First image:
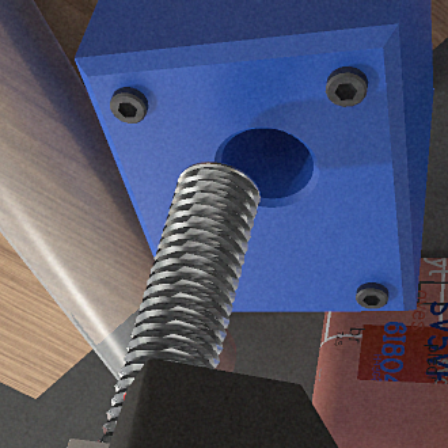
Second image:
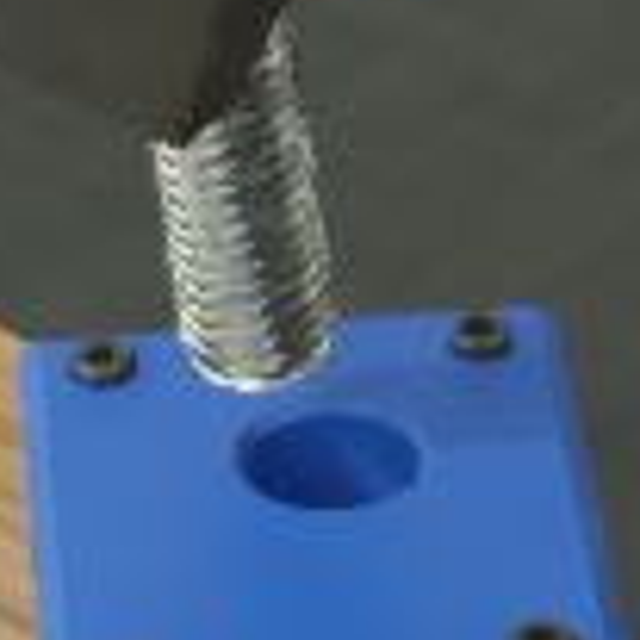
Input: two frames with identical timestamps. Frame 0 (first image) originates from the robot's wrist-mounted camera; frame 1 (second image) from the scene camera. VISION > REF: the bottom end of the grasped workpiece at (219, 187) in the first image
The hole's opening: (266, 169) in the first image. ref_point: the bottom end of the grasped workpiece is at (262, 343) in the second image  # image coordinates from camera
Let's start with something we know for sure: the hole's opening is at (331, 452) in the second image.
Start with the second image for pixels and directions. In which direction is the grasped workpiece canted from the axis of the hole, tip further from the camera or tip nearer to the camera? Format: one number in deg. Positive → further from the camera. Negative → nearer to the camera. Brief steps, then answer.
Tip at (262, 343)
10 mm back along its center line: (244, 223)
If it were straight, that would be at (255, 209)
The difference has a component of 11.8 px nearer to the camera
At about 8.45 px/mm, that's 11.8 / 8.45 = 1.4 mm
Its back end leans asin(1.4 / 10) = 8° that way, so its tip points further from the camera
=> 8
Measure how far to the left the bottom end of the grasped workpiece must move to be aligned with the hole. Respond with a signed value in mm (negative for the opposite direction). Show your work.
Tip at (262, 343), hole at (331, 452)
Gap along the axis ≈ 6.4 mm
Pushed straight in, it lands at (267, 427)
Its miss has a component of 63.3 px to the left
Scale that way ≈ 15.54 px/mm
Offset = 63.3 / 15.54 = 4.1 mm
=> -4.1
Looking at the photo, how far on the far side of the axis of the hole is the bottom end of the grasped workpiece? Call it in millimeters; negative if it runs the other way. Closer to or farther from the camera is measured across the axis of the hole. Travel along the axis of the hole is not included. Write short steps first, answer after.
The second image: tip at (262, 343), hole at (331, 452)
The first image: tip at (219, 187), hole at (266, 169)
Let g be the gap along the axis, d the offset away from the second image's camera, and s the offset to the right in the second image
s ≈ -4.1 mm
In the second image it looks 7.0 mm out along the axis: 0.83 g + 0.56 d = 7.0
In the first image it looks 3.0 mm out along the axis: 0.69 g - 0.7 d - 0.2 s = 3.0
Solving: g = 6.3 mm, d = 3.1 mm
=> 3.1
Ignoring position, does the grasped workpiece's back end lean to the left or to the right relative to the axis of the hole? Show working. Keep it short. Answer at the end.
Tip at (262, 343)
10 mm back along its center line: (244, 223)
If it were straight, that would be at (255, 209)
The difference has a component of 11.5 px to the left
At about 15.71 px/mm, that's 11.5 / 15.71 = 0.7 mm
Its back end leans asin(0.7 / 10) = 4° that way, so its tip points to the right
=> Left
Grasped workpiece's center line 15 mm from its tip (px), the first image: (188, 298)
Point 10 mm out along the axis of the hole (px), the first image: (253, 230)
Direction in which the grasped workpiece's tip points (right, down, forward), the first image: [0.25, -0.89, 0.38]
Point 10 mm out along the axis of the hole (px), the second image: (325, 319)
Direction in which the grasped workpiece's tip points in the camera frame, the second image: [0.15, 0.86, 0.49]
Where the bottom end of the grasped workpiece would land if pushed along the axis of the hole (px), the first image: (229, 149)
